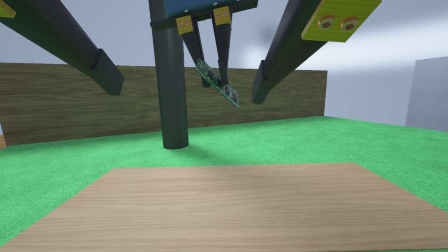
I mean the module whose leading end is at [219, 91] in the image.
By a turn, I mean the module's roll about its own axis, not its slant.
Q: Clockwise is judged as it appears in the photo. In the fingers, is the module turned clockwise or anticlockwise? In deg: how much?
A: Anticlockwise, 32°
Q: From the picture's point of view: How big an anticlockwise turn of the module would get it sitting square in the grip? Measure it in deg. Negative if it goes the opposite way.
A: -32
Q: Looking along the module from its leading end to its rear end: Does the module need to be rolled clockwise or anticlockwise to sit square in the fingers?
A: Clockwise
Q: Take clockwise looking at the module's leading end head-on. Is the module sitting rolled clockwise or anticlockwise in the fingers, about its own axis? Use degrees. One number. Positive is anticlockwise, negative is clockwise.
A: 32
